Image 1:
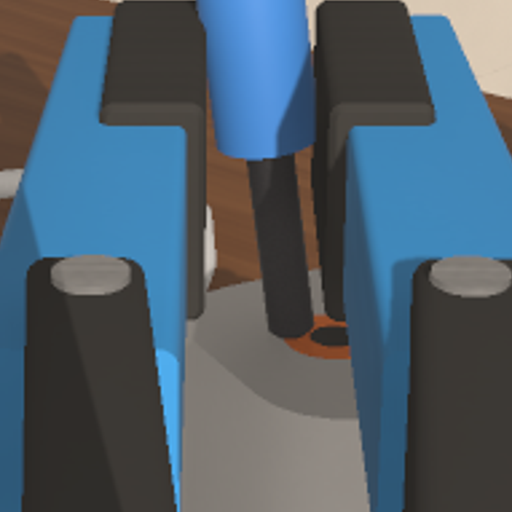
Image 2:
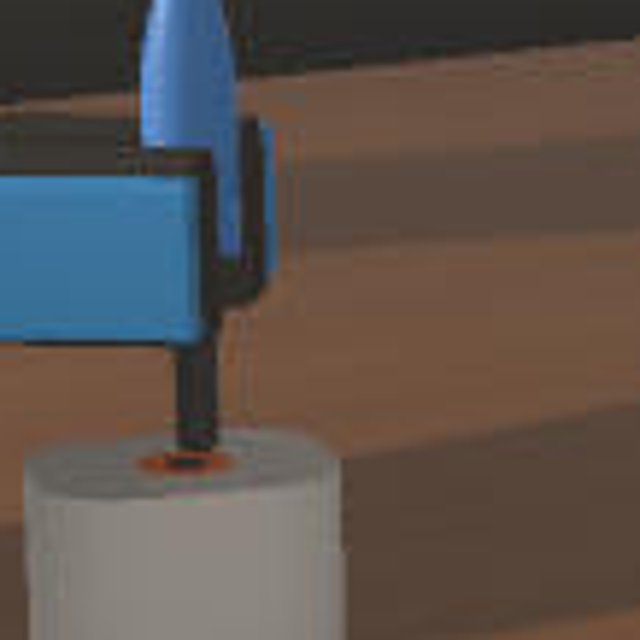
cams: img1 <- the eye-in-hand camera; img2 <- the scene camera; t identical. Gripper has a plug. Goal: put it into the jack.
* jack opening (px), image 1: (334, 336)
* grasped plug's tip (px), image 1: (292, 332)
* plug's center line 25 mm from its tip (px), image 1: (258, 58)
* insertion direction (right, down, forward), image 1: [0.01, 0.91, 0.42]
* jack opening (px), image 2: (185, 463)
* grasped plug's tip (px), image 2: (198, 449)
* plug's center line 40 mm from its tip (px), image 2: (186, 11)
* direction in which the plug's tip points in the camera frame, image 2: [0.01, 0.99, 0.13]
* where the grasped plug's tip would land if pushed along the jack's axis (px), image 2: (198, 453)
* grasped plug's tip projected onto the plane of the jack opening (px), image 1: (291, 335)

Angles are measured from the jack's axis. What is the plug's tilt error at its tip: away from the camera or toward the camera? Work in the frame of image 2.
The tip is off by 7° toward the camera.

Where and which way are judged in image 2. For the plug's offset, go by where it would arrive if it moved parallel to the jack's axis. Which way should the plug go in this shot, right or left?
It should go left.

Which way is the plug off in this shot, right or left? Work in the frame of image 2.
It's off to the right.

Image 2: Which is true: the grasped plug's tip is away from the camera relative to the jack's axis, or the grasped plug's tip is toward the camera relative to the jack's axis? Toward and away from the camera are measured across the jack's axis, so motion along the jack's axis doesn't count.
away

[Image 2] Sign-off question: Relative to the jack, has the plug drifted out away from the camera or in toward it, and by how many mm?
Out away from the camera, 3 mm

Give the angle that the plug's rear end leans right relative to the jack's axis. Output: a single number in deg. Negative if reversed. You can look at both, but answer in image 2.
+1

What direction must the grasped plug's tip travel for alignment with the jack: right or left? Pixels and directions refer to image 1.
right
